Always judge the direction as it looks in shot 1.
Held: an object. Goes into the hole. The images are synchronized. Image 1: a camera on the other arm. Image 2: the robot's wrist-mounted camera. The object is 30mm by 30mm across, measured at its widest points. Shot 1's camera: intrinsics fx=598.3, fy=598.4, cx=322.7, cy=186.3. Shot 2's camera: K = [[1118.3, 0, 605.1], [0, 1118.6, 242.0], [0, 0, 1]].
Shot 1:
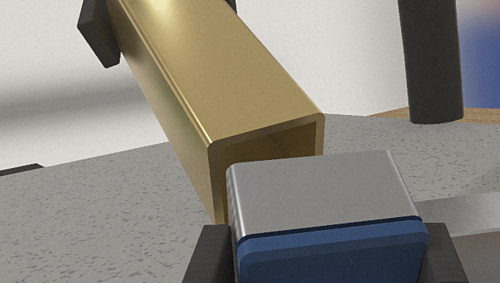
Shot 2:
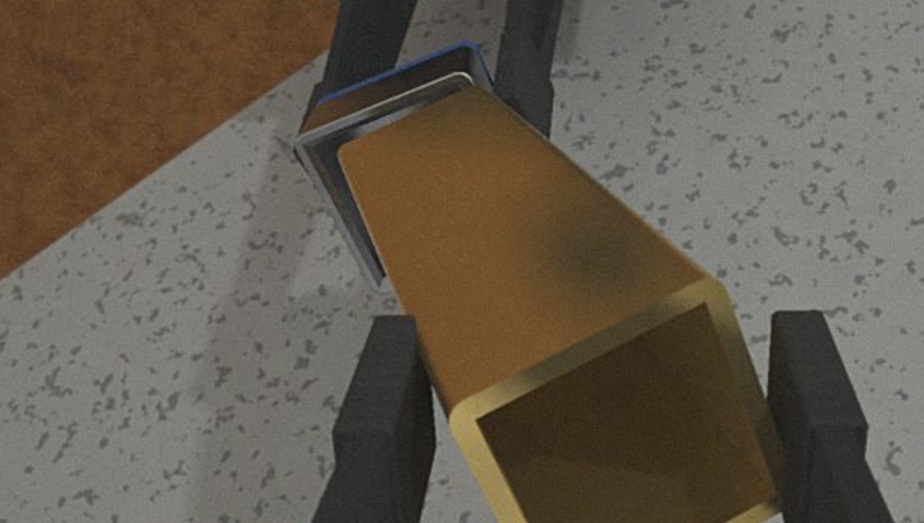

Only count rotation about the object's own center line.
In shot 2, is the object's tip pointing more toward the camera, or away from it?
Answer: away
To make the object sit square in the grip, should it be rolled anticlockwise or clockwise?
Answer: anticlockwise
